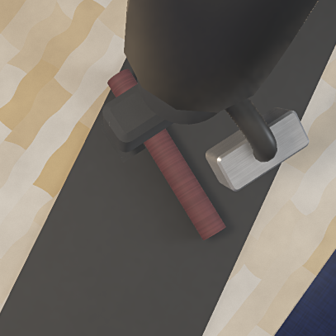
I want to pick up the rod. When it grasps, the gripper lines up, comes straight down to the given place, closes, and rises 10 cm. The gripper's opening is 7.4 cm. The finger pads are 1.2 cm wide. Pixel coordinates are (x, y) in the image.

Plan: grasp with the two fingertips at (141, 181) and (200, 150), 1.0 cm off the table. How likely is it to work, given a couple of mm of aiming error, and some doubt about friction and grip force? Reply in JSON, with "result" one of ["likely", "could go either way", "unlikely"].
{"result": "likely"}
